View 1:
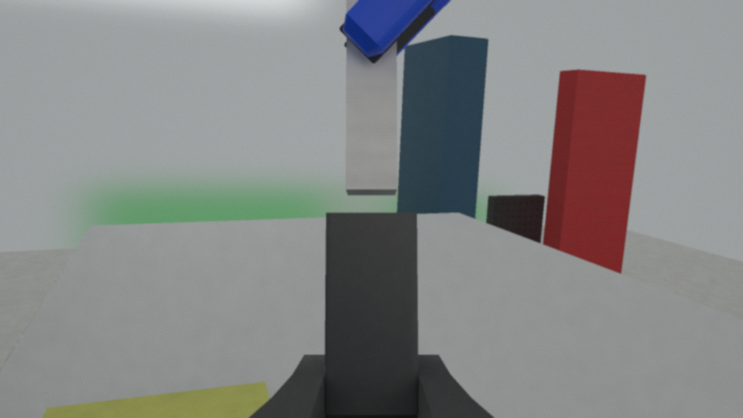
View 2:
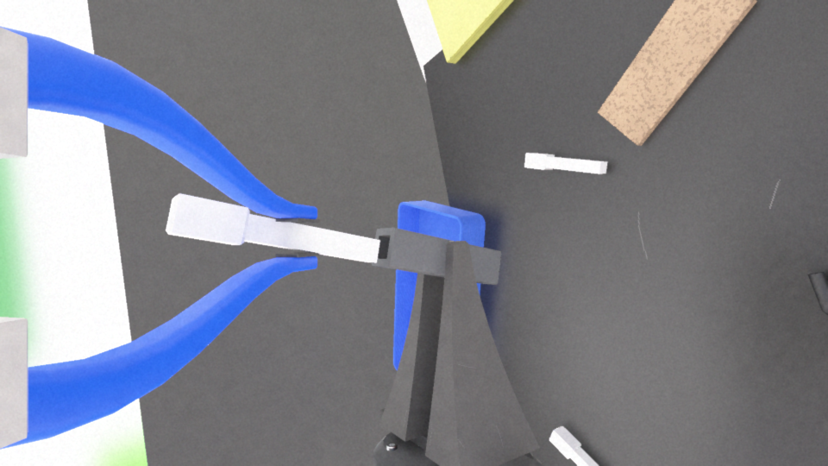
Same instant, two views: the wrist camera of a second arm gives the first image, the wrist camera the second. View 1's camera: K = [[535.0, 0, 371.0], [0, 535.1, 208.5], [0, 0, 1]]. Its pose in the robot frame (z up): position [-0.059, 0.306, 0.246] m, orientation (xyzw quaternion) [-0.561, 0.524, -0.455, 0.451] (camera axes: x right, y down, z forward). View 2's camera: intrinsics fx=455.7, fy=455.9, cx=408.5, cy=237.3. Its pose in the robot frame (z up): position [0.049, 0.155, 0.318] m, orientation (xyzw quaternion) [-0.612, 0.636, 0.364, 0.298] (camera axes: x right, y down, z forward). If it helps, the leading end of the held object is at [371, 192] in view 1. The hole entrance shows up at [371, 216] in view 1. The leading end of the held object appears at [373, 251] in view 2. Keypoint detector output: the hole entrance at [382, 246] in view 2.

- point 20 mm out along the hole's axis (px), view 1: [371, 106]
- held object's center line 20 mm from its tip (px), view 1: [371, 80]
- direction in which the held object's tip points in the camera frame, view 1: [0.00, 1.00, -0.10]
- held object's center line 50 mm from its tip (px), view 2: [240, 226]
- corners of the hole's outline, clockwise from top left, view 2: [379, 235], [390, 234], [386, 259], [375, 258]
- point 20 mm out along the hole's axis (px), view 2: [335, 237]
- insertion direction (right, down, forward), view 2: [0.84, 0.18, 0.52]
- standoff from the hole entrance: 4.0 mm
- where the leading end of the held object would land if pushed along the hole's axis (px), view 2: [381, 253]
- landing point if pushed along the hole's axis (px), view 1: [371, 215]
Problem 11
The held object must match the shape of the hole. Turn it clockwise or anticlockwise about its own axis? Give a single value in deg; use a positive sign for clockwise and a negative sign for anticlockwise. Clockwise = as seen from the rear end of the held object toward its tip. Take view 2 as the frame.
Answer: 0.0
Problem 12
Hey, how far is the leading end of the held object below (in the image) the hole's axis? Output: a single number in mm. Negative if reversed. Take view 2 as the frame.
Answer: +2.4
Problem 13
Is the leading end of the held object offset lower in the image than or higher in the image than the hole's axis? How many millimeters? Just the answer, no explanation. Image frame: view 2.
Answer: lower, 2.4 mm
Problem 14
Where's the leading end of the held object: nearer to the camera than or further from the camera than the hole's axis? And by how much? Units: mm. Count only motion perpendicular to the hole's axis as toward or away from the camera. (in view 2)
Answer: nearer, 0.2 mm
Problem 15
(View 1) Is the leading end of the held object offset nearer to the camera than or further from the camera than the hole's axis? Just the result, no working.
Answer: nearer
